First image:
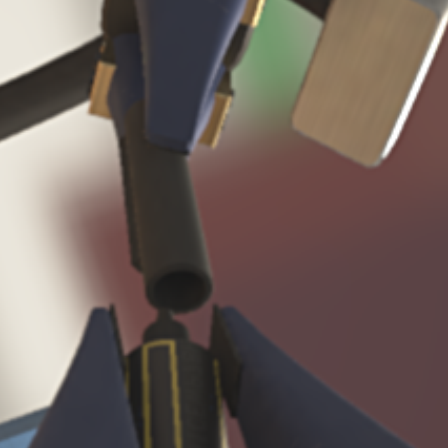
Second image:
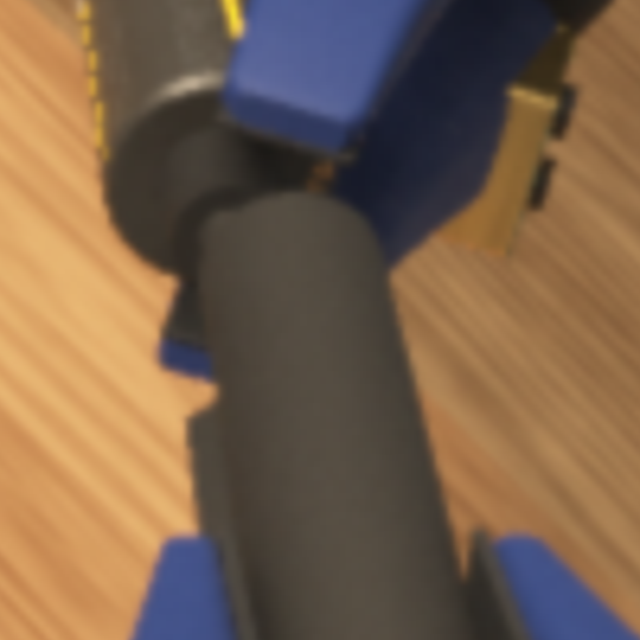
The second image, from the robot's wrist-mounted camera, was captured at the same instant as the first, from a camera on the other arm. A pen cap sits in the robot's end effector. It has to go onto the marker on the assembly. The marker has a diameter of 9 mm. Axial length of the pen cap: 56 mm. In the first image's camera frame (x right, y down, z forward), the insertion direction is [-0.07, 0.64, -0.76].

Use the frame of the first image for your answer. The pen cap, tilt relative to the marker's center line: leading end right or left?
right
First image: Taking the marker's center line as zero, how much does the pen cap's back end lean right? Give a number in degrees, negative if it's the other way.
-3
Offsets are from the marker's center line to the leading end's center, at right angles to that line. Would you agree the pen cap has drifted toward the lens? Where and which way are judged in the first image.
Yes
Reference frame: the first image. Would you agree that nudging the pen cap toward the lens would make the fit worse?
Yes
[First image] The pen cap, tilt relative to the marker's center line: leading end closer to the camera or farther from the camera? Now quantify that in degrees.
farther, 1°
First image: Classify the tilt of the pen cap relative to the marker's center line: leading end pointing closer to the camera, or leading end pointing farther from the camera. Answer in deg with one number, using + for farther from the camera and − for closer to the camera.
1
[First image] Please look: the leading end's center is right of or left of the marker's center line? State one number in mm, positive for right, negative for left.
2.9
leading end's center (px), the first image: (179, 290)
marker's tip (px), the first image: (164, 313)
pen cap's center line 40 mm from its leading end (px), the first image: (158, 162)
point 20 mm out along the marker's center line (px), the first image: (159, 241)
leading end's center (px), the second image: (291, 272)
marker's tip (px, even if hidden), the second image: (238, 277)
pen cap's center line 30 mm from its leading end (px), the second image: (345, 545)
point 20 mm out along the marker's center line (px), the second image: (269, 433)
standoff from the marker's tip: 3.1 mm
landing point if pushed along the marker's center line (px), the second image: (286, 250)
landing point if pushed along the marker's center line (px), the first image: (180, 302)
